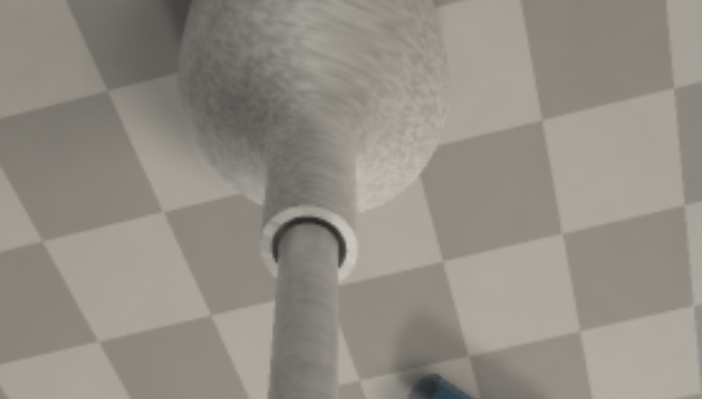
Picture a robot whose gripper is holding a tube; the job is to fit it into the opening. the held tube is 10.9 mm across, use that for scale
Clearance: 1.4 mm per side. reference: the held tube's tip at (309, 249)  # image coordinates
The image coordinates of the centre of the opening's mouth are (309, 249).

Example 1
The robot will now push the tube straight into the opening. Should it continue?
Yes. It's lined up and straight, so guide it straight in.
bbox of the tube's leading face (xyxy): [279, 223, 338, 274]
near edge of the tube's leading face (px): (310, 223)
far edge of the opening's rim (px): (307, 280)
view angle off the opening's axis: 32 degrees
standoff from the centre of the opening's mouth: 0.1 mm
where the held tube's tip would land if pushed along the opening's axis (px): (309, 249)
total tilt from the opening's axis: 0 degrees
